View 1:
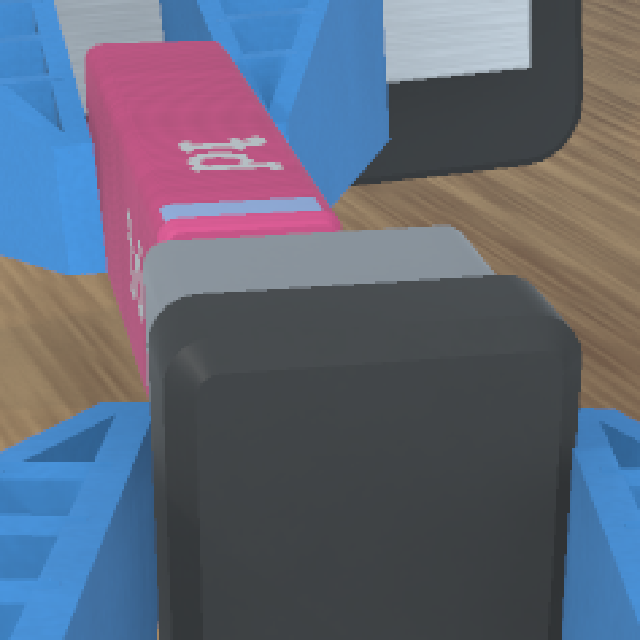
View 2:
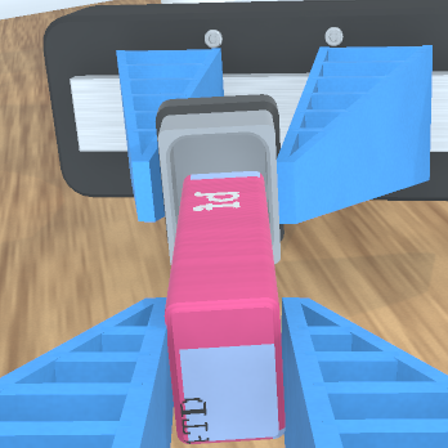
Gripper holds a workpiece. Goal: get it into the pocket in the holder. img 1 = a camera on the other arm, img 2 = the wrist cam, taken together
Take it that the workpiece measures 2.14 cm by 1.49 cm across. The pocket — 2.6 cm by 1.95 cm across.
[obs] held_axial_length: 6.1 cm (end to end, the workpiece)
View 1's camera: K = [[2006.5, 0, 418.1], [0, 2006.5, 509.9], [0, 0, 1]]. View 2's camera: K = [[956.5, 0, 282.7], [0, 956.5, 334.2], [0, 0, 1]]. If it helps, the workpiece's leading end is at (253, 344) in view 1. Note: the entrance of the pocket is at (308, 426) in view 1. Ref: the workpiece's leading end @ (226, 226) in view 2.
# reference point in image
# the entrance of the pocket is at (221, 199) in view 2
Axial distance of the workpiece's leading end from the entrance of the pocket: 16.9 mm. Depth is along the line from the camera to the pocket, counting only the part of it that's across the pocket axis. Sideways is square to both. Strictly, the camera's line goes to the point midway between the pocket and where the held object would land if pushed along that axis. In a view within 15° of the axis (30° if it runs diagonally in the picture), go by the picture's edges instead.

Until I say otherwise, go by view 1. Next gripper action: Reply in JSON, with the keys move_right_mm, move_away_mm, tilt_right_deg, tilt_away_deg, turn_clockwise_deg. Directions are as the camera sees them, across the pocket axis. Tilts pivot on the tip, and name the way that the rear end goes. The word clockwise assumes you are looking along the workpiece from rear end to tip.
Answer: {"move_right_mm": 1.1, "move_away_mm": 0.5, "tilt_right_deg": 0, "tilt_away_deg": 0, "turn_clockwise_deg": 0}

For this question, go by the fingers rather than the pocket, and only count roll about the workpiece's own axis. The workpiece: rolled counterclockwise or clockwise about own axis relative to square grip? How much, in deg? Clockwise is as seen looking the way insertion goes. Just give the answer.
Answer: 4 deg counterclockwise

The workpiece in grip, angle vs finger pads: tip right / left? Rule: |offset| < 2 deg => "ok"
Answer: ok
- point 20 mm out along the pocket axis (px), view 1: (261, 329)
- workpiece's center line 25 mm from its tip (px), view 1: (207, 245)
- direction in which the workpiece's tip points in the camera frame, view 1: [0.24, 0.43, -0.87]
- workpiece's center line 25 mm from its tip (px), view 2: (226, 275)
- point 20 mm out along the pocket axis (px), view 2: (220, 232)
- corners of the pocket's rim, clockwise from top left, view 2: (167, 139), (265, 134), (271, 256), (179, 261)
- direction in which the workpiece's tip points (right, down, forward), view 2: [-0.05, -0.43, 0.90]
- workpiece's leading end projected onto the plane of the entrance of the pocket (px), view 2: (227, 199)
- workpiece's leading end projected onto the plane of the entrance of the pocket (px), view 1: (292, 427)
